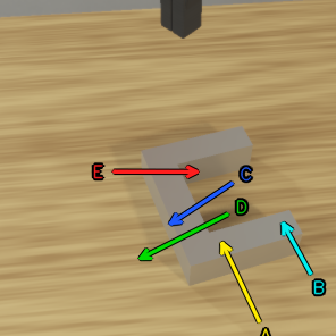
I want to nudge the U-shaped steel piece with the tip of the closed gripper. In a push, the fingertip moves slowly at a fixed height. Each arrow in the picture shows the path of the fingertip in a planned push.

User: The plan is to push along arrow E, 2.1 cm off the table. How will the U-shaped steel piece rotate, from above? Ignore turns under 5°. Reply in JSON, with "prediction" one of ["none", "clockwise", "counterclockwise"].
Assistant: {"prediction": "clockwise"}
